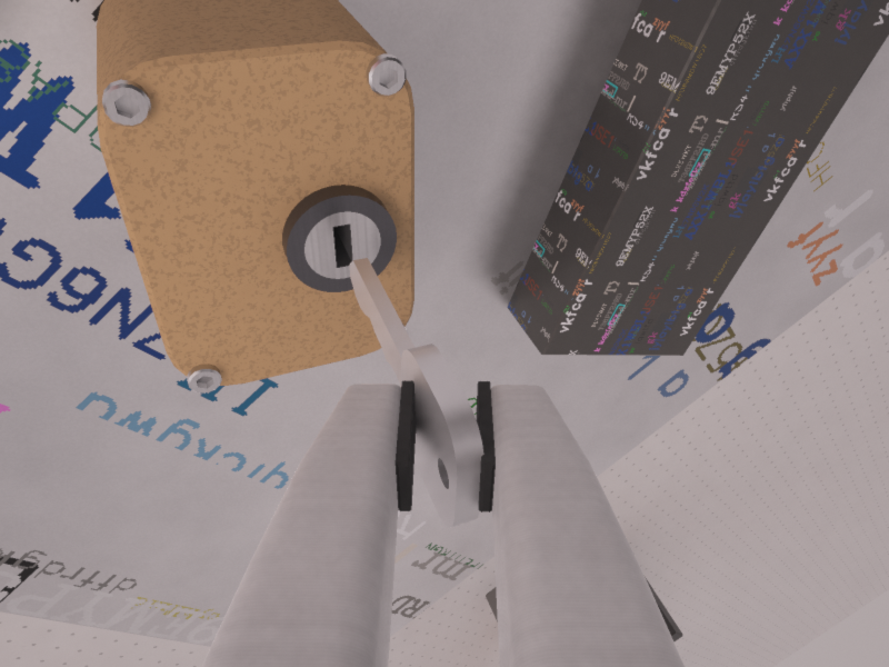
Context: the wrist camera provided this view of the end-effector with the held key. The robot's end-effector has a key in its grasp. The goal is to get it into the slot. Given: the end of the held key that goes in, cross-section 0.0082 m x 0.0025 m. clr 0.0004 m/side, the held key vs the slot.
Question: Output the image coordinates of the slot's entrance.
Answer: (343,246)
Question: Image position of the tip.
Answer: (356,269)
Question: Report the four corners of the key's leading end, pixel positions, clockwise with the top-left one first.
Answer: (349,264), (363,262), (364,273), (350,276)
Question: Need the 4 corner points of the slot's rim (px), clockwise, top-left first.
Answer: (332,226), (350,223), (353,264), (336,268)
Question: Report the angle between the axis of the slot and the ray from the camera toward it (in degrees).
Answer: 35.1°
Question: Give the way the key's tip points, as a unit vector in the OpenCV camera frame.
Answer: [-0.36, -0.62, 0.70]
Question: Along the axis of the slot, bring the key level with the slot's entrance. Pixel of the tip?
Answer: (344,245)
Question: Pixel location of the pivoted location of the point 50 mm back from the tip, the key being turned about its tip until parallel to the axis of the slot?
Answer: (467,493)
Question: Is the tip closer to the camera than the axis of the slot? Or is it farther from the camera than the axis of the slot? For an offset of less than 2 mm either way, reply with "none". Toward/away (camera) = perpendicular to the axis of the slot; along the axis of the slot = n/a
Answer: none
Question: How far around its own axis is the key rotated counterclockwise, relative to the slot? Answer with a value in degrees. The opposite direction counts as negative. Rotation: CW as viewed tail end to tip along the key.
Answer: 0.0
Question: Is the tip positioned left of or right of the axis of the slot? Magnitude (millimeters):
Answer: right, 0.3 mm
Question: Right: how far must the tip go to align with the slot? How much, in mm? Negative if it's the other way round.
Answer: -0.3
